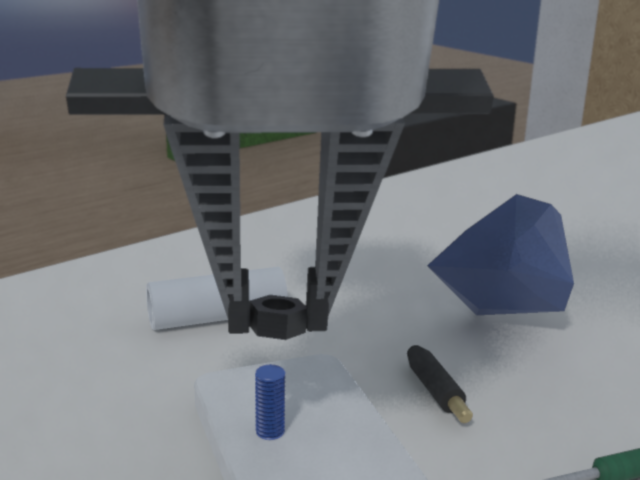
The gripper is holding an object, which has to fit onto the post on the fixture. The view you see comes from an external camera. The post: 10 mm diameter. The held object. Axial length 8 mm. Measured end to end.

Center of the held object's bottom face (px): (276, 329)
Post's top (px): (270, 371)
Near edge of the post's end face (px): (270, 379)
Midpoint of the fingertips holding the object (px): (277, 324)
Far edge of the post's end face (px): (270, 363)
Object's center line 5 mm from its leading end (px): (277, 314)
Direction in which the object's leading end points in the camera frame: [-0.07, 0.96, 0.26]
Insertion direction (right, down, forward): [-0.02, 0.92, 0.38]
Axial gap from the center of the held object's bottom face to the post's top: 16.4 mm
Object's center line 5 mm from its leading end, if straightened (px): (276, 315)
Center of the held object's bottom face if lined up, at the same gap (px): (270, 326)
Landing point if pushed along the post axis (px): (276, 374)

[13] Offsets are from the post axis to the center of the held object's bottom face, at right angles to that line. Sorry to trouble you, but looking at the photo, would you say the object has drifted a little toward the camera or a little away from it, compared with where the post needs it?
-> toward

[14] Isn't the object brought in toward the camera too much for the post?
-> Yes

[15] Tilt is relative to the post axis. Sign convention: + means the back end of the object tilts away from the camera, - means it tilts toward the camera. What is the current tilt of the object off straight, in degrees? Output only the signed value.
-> +7

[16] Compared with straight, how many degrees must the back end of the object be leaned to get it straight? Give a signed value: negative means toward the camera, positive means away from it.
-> -7°
